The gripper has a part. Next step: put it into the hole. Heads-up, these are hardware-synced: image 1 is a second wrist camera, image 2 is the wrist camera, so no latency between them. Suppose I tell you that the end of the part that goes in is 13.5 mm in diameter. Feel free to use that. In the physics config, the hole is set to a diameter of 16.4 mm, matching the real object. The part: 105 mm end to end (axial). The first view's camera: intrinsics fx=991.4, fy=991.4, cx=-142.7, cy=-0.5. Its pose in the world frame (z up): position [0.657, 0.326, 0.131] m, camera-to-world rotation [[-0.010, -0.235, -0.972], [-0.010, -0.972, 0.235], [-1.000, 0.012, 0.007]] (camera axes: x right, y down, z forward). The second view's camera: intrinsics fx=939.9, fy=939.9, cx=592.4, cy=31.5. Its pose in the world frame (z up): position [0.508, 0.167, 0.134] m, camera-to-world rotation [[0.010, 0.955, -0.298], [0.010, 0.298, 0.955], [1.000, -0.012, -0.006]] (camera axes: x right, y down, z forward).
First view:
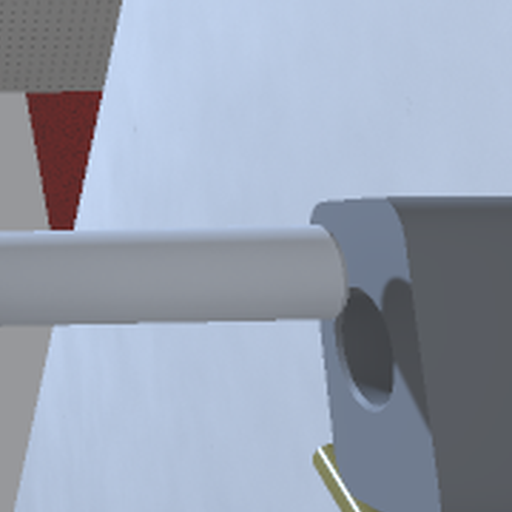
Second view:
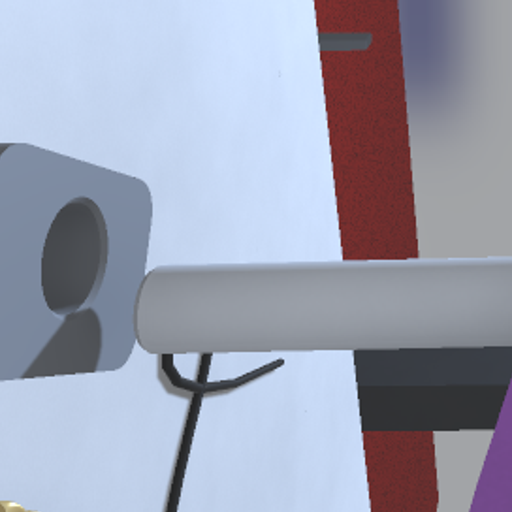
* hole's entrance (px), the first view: (362, 348)
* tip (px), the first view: (329, 271)
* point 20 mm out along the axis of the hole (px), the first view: (230, 349)
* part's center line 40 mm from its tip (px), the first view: (57, 277)
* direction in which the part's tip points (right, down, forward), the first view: [1.00, -0.03, -0.02]
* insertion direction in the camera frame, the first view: [1.00, -0.01, -0.01]
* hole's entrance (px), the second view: (76, 257)
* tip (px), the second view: (152, 309)
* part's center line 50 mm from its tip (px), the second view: (467, 301)
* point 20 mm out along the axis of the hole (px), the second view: (210, 256)
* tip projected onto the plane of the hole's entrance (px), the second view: (108, 309)
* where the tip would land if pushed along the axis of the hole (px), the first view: (376, 271)
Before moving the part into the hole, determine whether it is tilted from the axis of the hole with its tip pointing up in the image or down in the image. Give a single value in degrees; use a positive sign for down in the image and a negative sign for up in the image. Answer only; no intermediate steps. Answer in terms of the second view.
1
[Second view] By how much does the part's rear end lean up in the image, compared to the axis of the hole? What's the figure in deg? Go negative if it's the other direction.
1
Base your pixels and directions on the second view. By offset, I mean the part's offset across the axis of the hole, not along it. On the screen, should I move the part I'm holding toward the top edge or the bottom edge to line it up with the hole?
top
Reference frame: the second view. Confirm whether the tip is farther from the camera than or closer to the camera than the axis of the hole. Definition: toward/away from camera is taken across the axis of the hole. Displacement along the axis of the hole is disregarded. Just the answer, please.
farther
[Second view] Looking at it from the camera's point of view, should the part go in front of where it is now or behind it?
front
